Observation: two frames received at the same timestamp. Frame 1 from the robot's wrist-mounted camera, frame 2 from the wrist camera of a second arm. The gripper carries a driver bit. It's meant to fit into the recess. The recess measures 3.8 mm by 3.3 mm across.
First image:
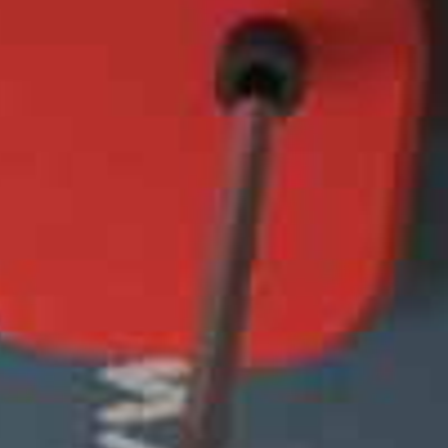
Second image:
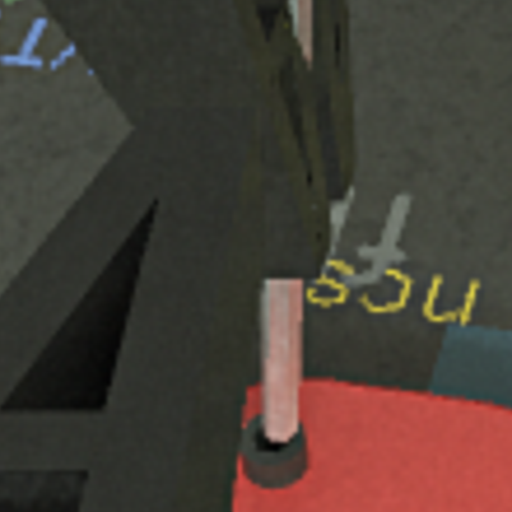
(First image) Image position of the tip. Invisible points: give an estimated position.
(256, 112)
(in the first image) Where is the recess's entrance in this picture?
(259, 86)
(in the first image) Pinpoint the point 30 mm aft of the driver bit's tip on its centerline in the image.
(203, 434)
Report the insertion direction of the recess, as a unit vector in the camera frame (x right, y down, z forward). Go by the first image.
[0.08, -0.69, 0.72]
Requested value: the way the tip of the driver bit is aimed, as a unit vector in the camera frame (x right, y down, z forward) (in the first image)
[0.13, -0.78, 0.61]
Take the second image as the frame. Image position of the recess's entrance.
(271, 438)
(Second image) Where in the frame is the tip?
(279, 428)
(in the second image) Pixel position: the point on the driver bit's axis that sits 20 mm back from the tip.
(282, 307)
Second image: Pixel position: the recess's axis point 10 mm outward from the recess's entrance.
(260, 373)
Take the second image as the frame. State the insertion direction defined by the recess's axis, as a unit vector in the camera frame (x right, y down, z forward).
[0.03, 0.66, 0.75]
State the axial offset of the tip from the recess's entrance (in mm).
1.9 mm
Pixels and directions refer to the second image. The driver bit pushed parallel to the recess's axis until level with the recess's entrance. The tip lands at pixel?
(281, 439)
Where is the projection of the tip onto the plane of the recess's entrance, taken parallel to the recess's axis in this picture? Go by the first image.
(258, 97)
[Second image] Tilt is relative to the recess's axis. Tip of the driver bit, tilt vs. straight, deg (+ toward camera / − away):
-6°
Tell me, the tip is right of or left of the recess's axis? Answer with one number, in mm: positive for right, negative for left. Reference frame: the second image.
0.9
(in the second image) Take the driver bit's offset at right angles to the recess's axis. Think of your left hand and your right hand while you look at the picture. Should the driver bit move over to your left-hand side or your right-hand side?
It should move over to the left-hand side.
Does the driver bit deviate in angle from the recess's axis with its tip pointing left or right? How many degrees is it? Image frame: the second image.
Left, 6°
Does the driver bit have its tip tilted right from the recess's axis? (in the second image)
No
